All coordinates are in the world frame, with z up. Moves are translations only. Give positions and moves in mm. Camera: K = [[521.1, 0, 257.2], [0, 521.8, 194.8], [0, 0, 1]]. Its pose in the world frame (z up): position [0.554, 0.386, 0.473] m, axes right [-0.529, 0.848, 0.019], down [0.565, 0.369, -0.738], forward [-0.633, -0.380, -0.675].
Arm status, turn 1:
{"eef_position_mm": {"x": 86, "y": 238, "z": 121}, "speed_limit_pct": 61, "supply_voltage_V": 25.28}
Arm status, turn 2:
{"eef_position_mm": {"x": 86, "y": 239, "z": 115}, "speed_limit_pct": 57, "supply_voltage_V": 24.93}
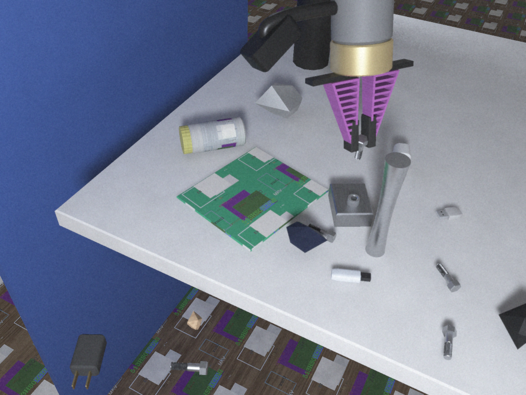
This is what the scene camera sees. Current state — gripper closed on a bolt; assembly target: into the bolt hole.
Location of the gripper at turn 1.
{"x": 86, "y": 238, "z": 121}
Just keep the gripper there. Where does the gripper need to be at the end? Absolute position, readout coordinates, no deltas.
{"x": 86, "y": 239, "z": 115}
